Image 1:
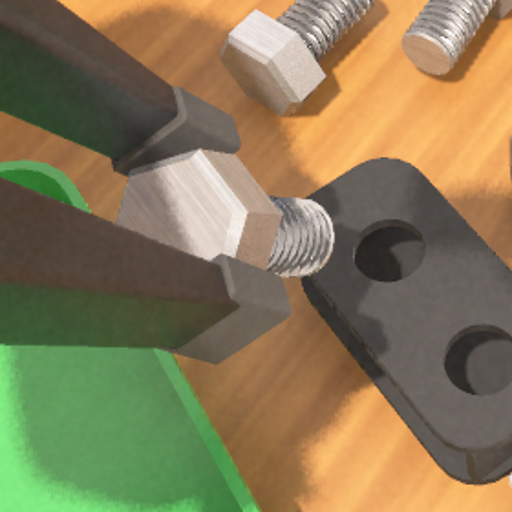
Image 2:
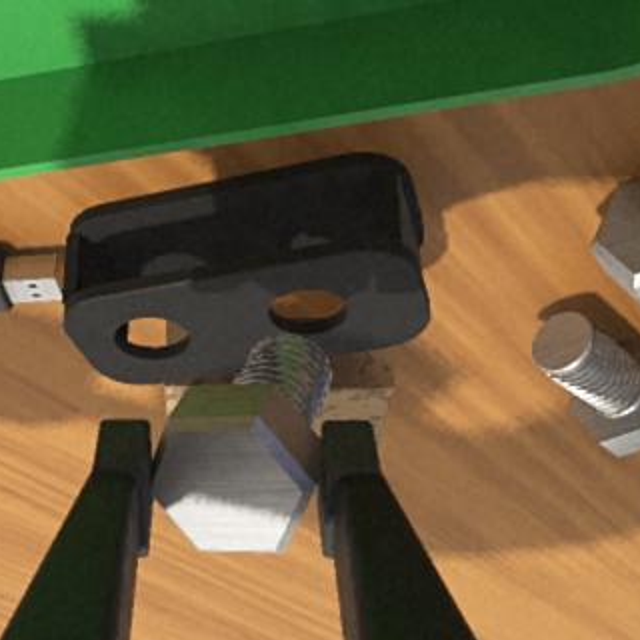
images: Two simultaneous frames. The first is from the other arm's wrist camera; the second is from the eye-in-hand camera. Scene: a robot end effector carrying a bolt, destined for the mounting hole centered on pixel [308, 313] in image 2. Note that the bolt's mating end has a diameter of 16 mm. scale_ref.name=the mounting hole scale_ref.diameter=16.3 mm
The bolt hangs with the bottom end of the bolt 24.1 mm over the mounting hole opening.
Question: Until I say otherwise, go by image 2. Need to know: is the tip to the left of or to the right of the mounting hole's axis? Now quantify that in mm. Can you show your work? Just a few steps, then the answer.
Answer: Tip at x=290, y=370, mounting hole at x=308, y=313
Gap along the axis ≈ 24.1 mm
Pushed straight in, it lands at x=288, y=261
Its miss has a component of 18.8 px left
Scale that way ≈ 5.09 px/mm
Offset = 18.8 / 5.09 = 3.7 mm
Final answer: 3.7 mm left
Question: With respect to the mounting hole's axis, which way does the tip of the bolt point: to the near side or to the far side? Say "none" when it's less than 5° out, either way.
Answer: far side
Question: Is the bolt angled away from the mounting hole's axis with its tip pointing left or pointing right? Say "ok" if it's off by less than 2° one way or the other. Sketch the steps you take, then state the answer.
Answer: Tip at x=290, y=370
30 mm back along its center line: x=244, y=455
If it were straight, that would be at x=293, y=521
The difference has a component of 45.6 px left
At about 6.02 px/mm, that's 45.6 / 6.02 = 7.6 mm
Its rear end leans asin(7.6 / 30) = 15° that way, so its tip points right
Final answer: right
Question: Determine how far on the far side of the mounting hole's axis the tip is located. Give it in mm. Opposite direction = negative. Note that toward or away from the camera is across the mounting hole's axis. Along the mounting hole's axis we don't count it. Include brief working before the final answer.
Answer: Image 2: tip at x=290, y=370, mounting hole at x=308, y=313
Image 1: tip at x=302, y=238, mounting hole at x=389, y=250
Let g be the gap along the axis, d the offset away from image 2's camera, and s the offset to the right in image 2
s ≈ -3.7 mm
In image 2 it looks 10.2 mm out along the axis: 0.83 g + 0.55 d + 0.01 s = 10.2
In image 1 it looks -16.5 mm across the axis (right is positive): 0.98 d - 0.21 s = -16.5
Solving: g = 24.0 mm, d = -17.6 mm
Final answer: -17.6
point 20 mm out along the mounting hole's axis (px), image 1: x=379, y=202
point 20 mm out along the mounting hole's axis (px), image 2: x=310, y=398
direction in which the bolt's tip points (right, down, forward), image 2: [0.29, -0.53, 0.80]
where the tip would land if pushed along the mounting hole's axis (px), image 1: x=320, y=293
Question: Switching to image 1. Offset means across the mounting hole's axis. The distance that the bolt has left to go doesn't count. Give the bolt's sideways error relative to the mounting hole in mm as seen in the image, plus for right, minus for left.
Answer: -17.0 mm
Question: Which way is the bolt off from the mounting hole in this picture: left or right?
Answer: left
